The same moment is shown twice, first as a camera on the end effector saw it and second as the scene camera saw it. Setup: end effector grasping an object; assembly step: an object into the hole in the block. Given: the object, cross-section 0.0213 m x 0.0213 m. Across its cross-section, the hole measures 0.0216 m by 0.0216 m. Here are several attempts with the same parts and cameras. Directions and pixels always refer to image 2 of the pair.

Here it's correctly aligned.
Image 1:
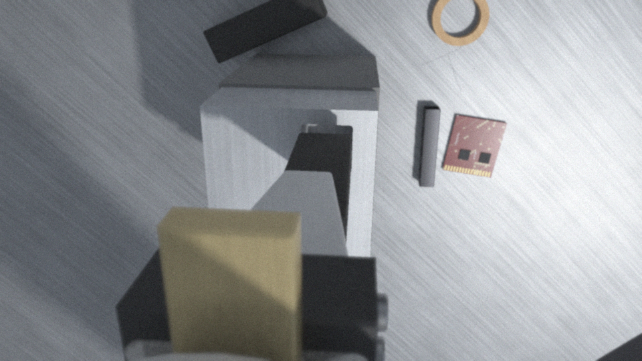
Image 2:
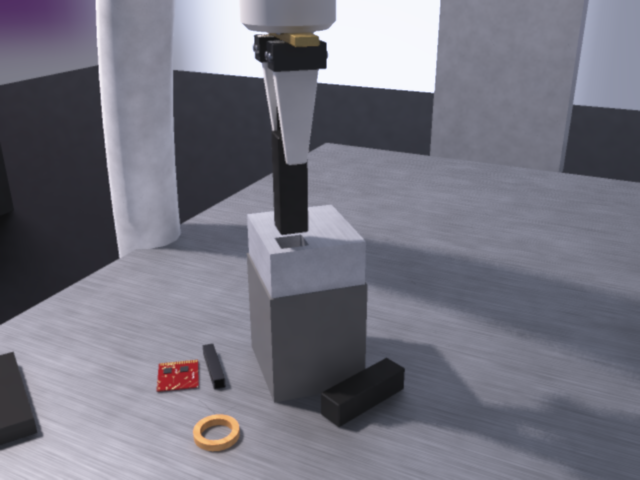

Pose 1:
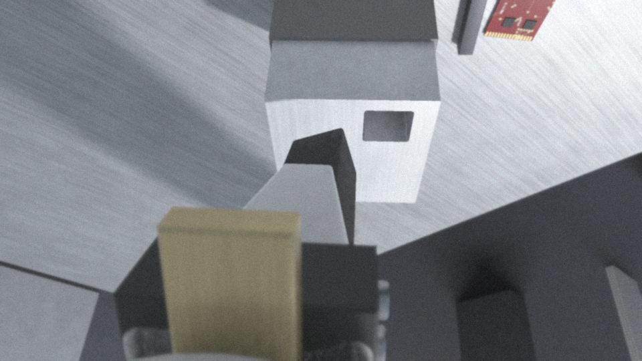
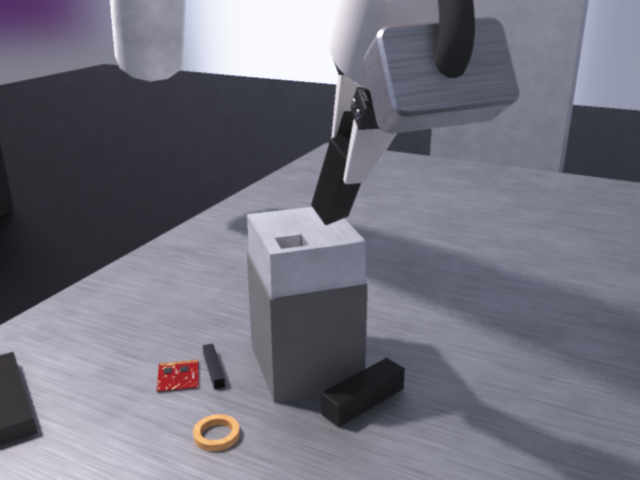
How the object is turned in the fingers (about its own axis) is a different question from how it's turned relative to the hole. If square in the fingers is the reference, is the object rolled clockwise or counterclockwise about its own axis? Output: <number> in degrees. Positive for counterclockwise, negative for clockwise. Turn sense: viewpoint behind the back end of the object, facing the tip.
18
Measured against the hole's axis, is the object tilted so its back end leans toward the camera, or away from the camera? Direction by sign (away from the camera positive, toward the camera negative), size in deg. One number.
-32
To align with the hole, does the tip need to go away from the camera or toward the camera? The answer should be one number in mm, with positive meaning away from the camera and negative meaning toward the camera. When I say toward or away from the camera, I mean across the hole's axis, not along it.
3
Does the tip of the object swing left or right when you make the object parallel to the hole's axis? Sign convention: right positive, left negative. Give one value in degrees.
10

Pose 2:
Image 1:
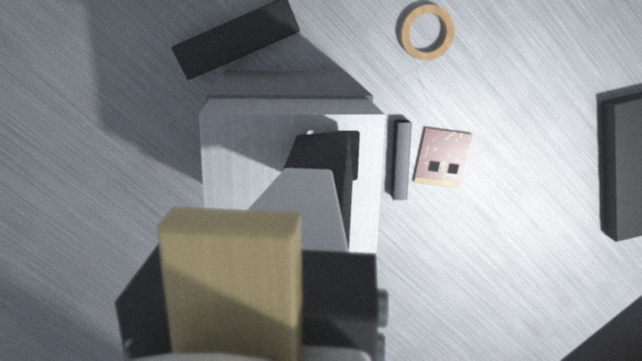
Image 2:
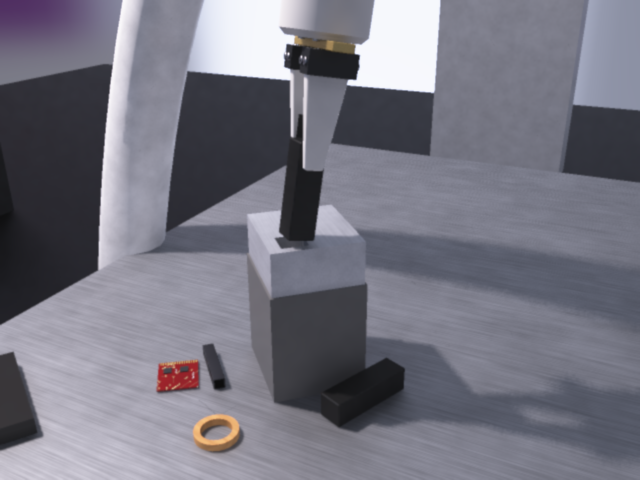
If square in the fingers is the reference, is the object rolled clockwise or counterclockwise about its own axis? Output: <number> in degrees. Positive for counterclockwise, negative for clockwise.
6
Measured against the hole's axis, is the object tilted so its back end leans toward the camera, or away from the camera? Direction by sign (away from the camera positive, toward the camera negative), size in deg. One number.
6
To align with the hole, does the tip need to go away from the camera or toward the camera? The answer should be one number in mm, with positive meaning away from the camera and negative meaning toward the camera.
-1
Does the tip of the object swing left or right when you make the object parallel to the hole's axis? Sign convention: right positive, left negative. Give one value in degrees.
8
